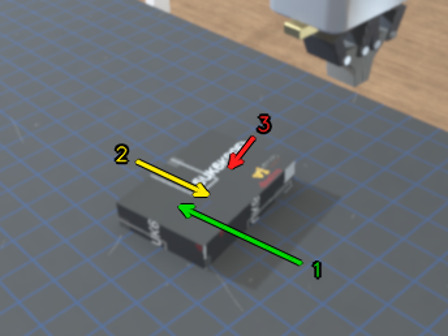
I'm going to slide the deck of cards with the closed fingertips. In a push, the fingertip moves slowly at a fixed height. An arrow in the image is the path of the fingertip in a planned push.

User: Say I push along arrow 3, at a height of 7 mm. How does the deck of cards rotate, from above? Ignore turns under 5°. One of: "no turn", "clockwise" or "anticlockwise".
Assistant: no turn

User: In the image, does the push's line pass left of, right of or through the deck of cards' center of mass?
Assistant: Through it

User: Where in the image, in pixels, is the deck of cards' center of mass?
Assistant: (207, 193)

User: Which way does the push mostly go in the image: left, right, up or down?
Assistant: down
